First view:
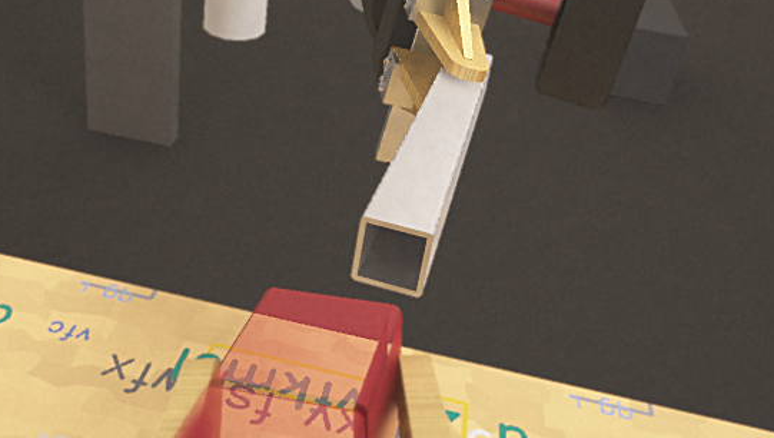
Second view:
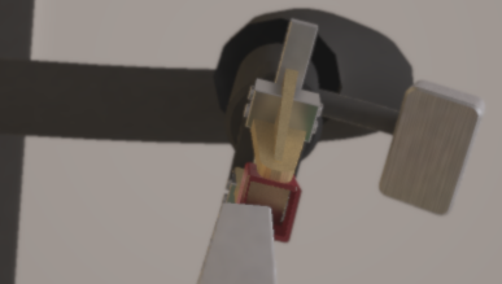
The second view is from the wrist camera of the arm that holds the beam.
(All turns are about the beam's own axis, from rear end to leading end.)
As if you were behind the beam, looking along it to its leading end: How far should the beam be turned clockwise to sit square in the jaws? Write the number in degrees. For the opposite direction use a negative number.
-7

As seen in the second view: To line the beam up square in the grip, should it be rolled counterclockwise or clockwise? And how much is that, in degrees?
7° counterclockwise

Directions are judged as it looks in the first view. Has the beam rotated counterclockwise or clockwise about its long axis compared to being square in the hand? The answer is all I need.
counterclockwise

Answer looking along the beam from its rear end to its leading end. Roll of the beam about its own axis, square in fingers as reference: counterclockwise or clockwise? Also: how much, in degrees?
7° clockwise
